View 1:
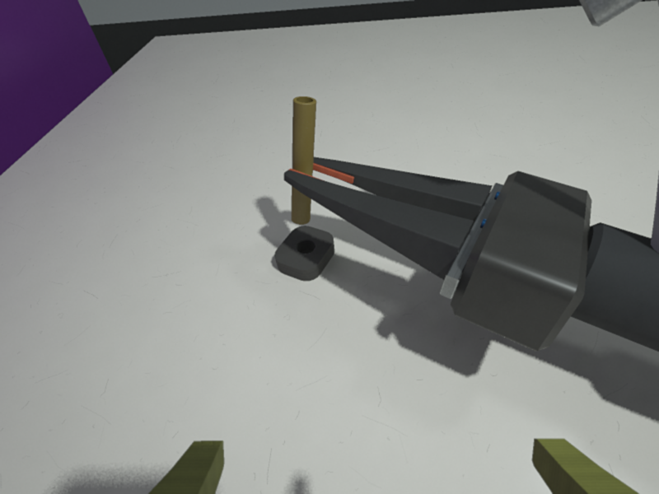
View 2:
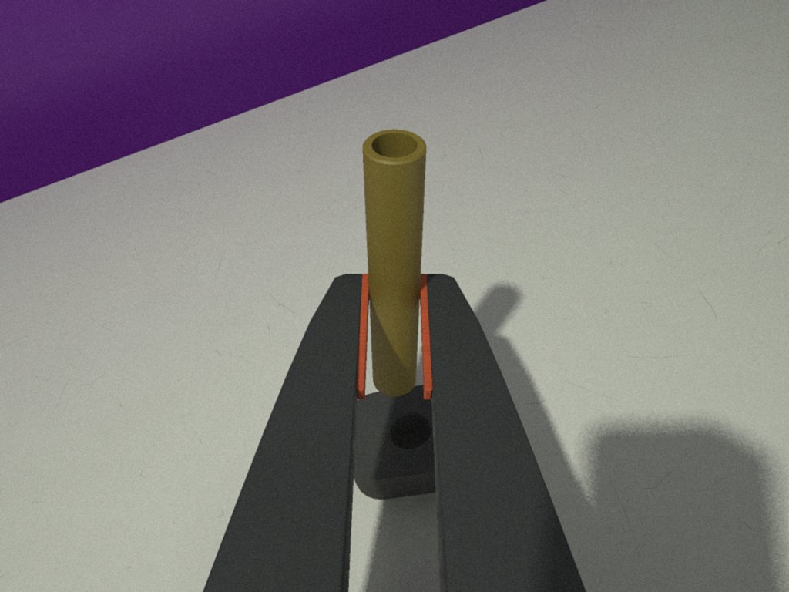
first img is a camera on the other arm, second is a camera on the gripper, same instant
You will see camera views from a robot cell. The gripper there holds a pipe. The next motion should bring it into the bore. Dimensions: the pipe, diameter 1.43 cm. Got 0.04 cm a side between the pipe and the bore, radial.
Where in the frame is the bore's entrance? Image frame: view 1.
(305, 246)

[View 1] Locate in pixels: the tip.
(300, 219)

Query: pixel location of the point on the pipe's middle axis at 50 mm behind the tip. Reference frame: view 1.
(302, 156)

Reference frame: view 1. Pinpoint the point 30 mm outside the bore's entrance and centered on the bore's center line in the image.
(300, 218)

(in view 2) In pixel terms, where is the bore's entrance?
(409, 430)

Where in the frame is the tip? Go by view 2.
(394, 378)

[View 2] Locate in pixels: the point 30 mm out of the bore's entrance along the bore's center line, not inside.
(394, 376)

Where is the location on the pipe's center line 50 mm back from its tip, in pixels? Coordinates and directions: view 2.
(394, 267)

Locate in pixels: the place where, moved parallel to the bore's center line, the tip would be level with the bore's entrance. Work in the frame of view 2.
(409, 430)

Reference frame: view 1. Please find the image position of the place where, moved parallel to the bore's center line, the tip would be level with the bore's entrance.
(305, 246)

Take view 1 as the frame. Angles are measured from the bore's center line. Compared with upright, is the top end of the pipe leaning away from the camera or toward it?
away

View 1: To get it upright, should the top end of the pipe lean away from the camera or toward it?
toward

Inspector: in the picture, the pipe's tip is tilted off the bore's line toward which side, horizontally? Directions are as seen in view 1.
Left

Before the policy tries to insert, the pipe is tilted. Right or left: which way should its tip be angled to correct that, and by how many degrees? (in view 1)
Right, 10 degrees
